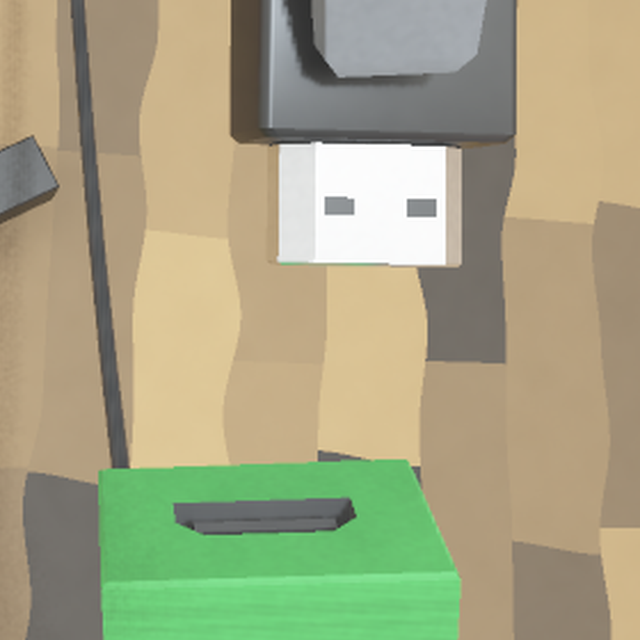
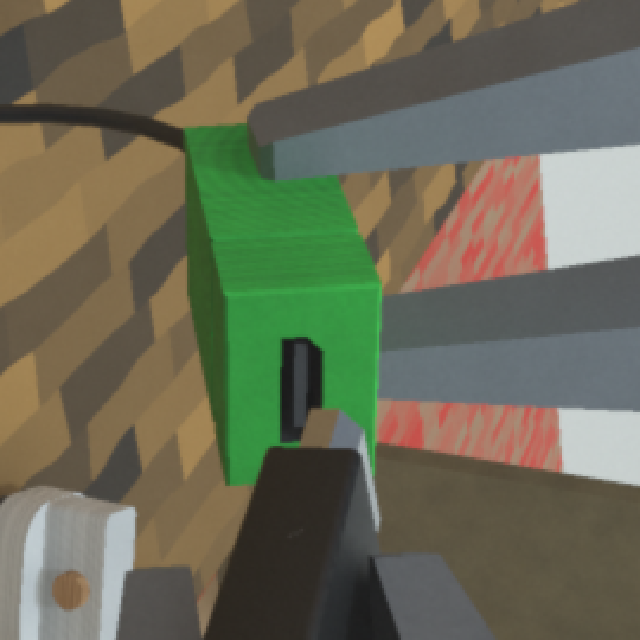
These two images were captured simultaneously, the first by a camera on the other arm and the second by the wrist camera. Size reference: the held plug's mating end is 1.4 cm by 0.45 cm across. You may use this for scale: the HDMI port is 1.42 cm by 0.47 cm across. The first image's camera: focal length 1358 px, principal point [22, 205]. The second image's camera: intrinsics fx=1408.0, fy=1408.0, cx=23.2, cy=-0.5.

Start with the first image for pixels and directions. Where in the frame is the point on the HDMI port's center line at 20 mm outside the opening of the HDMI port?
[264, 284]
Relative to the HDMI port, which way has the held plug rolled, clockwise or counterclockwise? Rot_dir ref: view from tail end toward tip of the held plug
counterclockwise
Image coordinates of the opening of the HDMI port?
[265, 516]
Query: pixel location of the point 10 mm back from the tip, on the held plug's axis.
[369, 129]
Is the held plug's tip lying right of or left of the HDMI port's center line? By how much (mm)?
7.4 mm right
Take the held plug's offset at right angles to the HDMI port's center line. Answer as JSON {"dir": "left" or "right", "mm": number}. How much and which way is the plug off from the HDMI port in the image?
{"dir": "right", "mm": 7.4}
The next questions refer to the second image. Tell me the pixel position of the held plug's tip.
[347, 472]
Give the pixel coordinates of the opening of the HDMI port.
[301, 390]
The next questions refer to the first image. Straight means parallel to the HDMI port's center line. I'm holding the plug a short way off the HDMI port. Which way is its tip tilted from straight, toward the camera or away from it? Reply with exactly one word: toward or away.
toward
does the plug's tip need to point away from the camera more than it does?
yes
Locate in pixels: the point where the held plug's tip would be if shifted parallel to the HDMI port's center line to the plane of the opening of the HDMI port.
[361, 514]
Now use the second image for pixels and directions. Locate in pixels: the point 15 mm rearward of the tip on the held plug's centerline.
[319, 584]
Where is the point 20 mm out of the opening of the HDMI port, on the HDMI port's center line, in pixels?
[341, 525]
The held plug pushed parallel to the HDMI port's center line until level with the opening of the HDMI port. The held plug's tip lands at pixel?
[303, 333]
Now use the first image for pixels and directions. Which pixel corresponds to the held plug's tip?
[368, 266]
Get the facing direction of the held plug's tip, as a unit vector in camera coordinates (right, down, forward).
[-0.02, 1.00, -0.02]
